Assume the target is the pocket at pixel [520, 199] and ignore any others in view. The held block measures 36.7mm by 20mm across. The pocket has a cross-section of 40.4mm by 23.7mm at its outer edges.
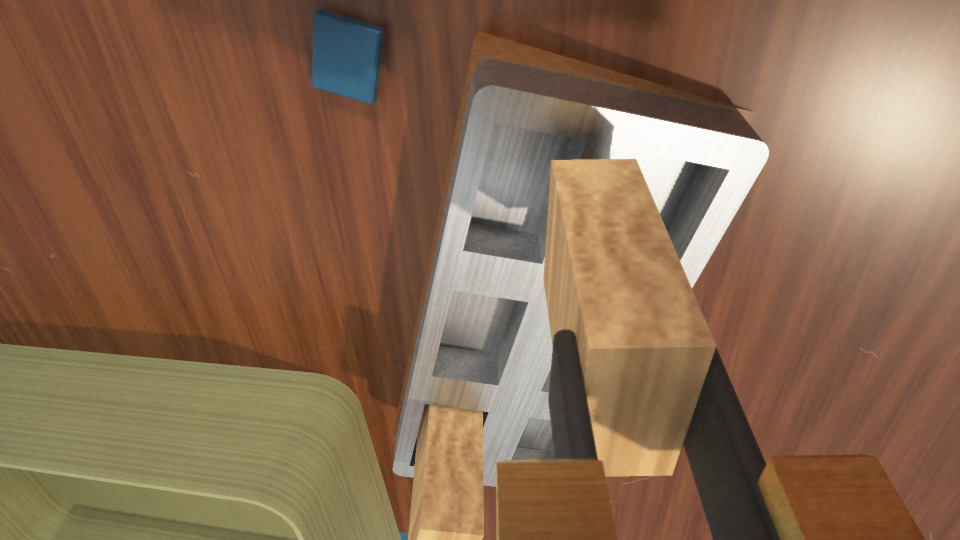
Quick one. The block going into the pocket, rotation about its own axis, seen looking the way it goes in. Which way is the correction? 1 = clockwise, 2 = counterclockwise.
1
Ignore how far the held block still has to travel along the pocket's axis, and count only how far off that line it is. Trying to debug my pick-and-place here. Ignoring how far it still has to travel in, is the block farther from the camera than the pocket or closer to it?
Farther
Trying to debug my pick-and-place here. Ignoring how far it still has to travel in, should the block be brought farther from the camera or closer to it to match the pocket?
Closer
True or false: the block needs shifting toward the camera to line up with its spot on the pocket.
True
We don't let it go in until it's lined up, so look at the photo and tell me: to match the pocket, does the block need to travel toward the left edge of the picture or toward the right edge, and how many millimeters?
Toward the left edge, 15.6 mm
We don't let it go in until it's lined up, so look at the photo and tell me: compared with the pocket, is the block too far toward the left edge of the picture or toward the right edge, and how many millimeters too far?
Toward the right edge, 15.6 mm
